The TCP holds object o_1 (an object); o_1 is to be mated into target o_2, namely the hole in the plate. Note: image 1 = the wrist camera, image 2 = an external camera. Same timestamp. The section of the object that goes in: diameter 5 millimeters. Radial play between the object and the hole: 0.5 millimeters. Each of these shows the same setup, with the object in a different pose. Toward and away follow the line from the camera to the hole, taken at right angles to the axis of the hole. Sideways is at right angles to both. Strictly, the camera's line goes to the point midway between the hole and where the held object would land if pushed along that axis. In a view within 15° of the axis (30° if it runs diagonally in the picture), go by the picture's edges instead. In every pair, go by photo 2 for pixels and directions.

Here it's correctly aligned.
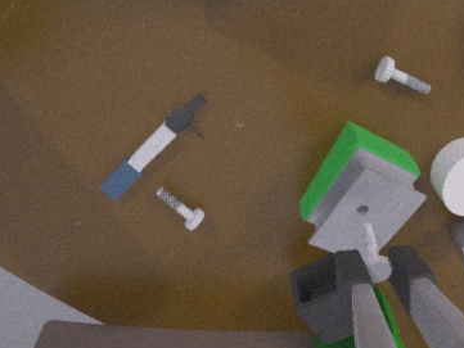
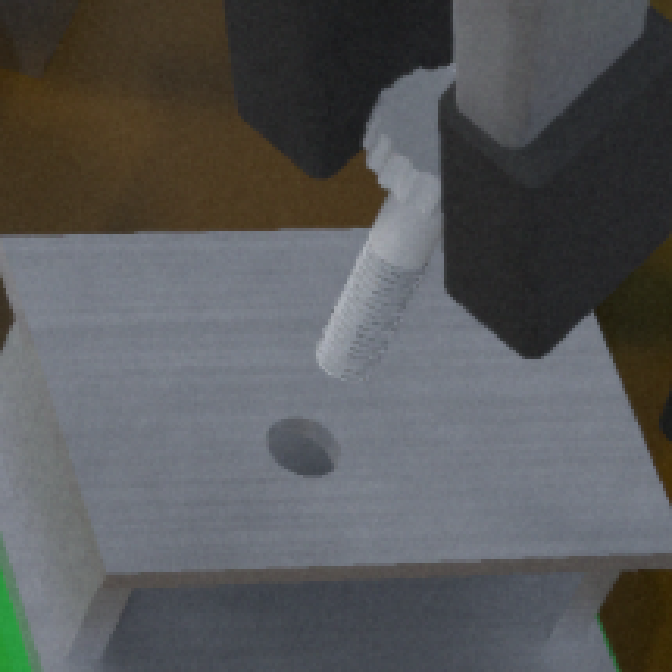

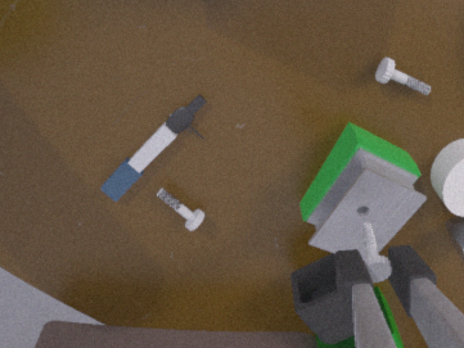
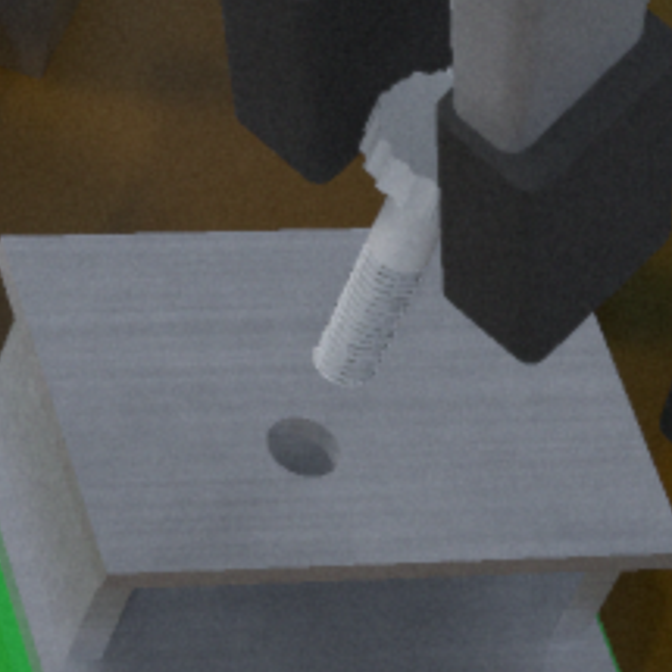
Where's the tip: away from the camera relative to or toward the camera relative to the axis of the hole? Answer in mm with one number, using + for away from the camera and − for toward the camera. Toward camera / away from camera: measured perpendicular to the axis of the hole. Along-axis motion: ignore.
-0.4
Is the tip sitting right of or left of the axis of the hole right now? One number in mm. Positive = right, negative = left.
0.0
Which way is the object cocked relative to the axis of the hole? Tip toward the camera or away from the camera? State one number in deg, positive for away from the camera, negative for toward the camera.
0
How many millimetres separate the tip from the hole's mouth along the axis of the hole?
10.5 mm
